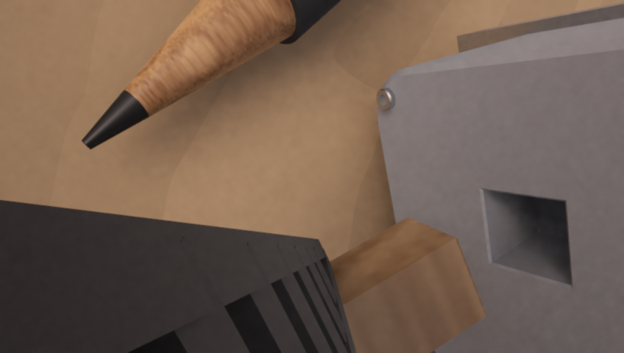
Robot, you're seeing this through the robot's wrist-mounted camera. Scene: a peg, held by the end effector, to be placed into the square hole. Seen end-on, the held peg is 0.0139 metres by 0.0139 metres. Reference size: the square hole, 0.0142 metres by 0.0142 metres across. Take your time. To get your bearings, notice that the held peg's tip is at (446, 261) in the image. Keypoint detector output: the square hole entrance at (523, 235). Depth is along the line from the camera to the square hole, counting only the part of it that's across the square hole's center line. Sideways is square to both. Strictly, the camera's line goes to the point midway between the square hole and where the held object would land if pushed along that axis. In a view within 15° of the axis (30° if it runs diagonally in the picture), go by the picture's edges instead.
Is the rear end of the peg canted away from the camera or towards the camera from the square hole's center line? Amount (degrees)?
19 deg away

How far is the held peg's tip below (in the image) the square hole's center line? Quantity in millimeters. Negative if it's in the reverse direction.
-3.0

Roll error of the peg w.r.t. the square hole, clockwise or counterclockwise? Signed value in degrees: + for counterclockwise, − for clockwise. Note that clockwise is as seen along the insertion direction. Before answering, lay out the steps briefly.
Across its leading end, its midline runs from (433, 227) to (459, 294)
Matched to the square hole, that would run from (435, 228) to (457, 293)
So it's rolled about 5° counterclockwise
Answer: 5

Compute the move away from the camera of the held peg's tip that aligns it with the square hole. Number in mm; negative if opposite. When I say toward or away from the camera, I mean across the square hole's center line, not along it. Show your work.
Leading end at (446, 261), square hole at (523, 235)
Gap along the axis ≈ 13.6 mm
Pushed straight in, it lands at (497, 230)
Its miss has a component of 16.8 px away from the camera
Scale that way ≈ 4.51 px/mm
Offset = 16.8 / 4.51 = 3.7 mm
Answer: -3.7

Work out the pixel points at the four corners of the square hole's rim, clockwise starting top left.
(481, 190), (563, 202), (569, 286), (490, 263)

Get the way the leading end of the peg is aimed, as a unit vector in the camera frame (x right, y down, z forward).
[0.87, -0.45, 0.20]

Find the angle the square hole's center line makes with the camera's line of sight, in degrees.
41

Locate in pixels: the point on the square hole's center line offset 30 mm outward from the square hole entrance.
(394, 321)

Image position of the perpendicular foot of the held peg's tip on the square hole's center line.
(471, 269)

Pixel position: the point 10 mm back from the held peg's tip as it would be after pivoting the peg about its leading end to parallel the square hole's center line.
(402, 289)
